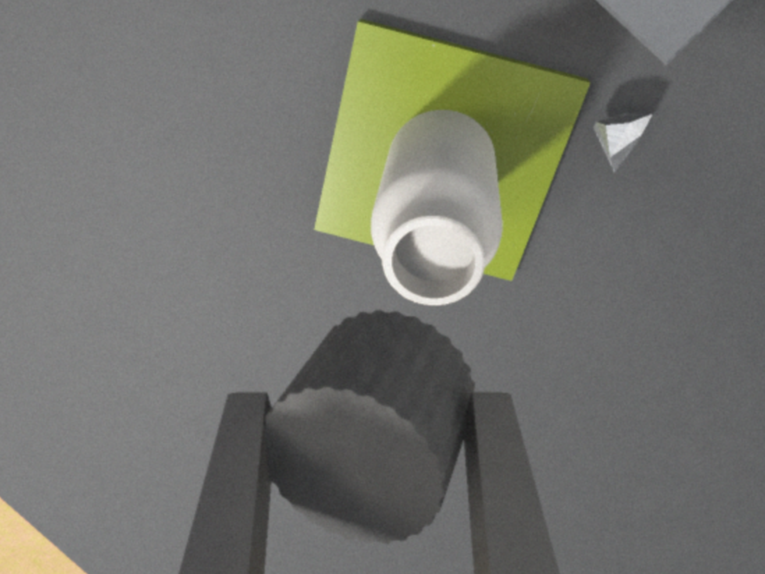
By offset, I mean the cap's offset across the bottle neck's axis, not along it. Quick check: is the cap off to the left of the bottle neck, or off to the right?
It's off to the left.
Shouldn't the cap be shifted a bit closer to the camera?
Yes
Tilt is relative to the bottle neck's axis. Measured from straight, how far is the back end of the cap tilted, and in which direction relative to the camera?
2°, toward the camera
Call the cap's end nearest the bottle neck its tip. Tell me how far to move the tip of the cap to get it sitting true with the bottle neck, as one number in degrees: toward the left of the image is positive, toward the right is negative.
12°
